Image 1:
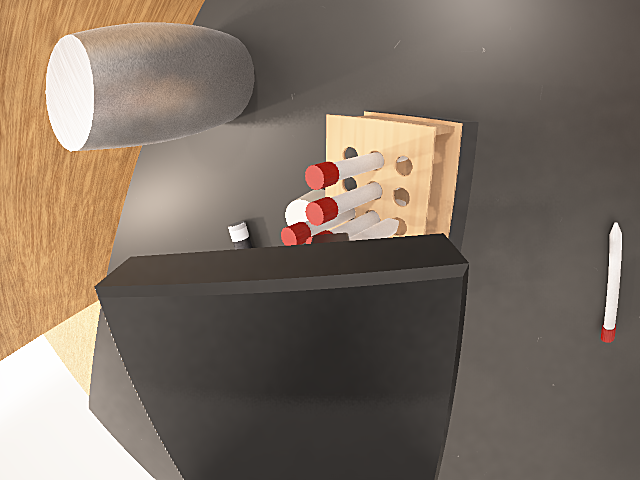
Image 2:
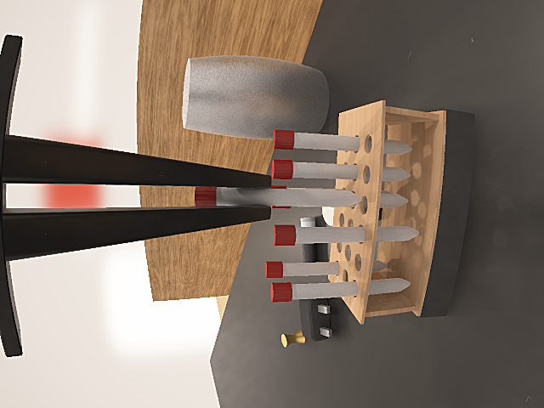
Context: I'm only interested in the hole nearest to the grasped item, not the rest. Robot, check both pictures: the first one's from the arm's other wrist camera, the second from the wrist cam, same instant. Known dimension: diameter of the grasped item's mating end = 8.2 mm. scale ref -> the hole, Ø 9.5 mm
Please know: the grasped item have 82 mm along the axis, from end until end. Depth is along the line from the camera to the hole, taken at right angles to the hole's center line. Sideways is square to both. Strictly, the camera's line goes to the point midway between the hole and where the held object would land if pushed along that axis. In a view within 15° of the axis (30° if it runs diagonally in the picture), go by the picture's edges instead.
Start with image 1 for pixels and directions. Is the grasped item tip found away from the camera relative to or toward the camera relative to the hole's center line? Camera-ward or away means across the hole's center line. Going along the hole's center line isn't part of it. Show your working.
Image 1: tip at [397, 222], hole at [397, 227]
Image 2: tip at [361, 198], hole at [363, 205]
Let g be the gap along the axis, d the offset away from image 1's camera, and s the offset downward in image 1
s ≈ -2.3 mm
In image 1 it looks -1.0 mm out along the axis: 0.57 g + 0.82 d + 0.01 s = -1.0
In image 2 it looks 1.1 mm out along the axis: 0.91 g + 0.35 d - 0.21 s = 1.1
Solving: g = 1.6 mm, d = -2.3 mm
Answer: Toward
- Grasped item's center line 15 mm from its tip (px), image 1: [381, 231]
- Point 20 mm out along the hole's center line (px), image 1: [376, 239]
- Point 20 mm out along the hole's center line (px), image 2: [326, 204]
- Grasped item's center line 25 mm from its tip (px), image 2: [314, 198]
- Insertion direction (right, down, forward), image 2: [0.99, 0.02, 0.13]
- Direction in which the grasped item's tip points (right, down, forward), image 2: [0.99, 0.02, 0.13]
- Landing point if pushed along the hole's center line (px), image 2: [364, 199]
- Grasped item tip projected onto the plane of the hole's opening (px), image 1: [399, 221]
